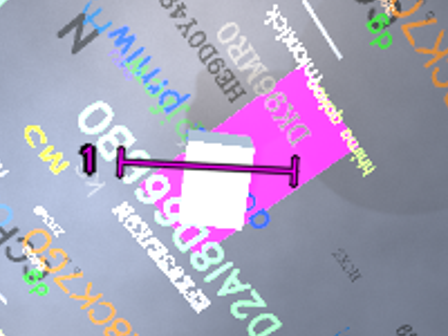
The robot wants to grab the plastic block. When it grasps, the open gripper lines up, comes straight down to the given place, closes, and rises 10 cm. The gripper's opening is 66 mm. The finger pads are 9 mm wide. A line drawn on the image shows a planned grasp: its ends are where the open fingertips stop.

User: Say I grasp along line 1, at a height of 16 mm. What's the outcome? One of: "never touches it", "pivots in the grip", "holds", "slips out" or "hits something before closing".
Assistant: holds
